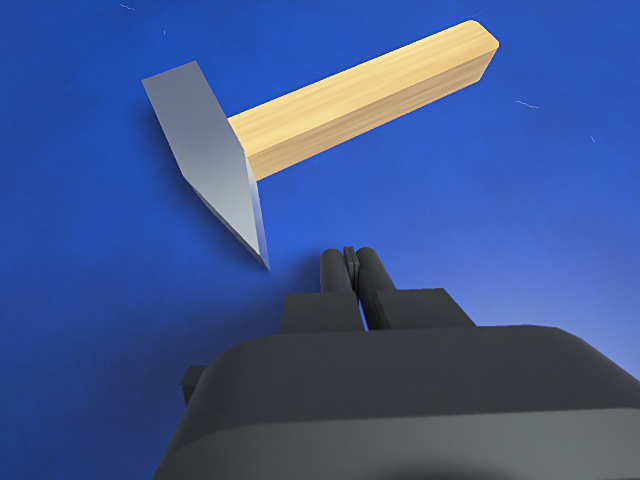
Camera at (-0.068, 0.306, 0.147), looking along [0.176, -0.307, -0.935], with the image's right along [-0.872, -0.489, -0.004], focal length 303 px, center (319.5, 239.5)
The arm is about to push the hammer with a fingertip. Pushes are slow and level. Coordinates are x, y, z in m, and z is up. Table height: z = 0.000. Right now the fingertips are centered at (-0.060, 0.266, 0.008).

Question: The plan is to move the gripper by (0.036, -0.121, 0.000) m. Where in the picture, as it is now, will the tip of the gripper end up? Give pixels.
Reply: (386, 74)

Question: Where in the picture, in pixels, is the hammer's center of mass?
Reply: (225, 147)

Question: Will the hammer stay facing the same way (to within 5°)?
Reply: No

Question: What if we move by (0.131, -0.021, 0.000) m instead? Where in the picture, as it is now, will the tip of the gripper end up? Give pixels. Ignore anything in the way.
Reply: (160, 128)
